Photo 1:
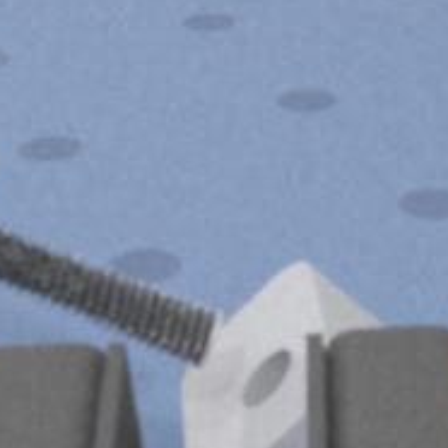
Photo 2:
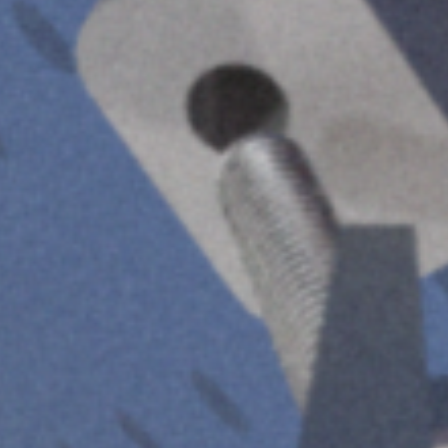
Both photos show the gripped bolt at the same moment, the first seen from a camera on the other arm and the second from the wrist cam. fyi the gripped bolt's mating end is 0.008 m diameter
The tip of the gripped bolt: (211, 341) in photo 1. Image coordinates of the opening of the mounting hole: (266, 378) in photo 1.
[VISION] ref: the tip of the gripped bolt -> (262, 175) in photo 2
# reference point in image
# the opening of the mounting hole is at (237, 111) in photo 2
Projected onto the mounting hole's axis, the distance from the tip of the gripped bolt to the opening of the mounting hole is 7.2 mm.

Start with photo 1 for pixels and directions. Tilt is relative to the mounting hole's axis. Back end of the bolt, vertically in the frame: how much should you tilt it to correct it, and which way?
15°, up
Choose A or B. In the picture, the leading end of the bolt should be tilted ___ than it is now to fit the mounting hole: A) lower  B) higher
A
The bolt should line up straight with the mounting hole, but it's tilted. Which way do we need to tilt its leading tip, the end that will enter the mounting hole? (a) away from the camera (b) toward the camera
a
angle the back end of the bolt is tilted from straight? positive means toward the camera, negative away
-15°
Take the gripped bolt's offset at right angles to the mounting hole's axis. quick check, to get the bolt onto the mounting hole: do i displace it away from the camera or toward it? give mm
toward the camera, 3.6 mm
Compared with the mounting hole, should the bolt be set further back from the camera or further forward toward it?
Further forward
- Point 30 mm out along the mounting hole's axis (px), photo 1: (77, 232)
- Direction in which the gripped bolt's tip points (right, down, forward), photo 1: [0.92, 0.38, 0.13]
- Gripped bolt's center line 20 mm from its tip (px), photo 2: (316, 298)
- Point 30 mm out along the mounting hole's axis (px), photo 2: (156, 317)
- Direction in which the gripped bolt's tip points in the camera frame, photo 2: [-0.26, -0.24, 0.94]
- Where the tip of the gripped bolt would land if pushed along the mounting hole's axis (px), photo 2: (277, 131)
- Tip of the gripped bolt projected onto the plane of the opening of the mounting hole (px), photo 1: (254, 374)
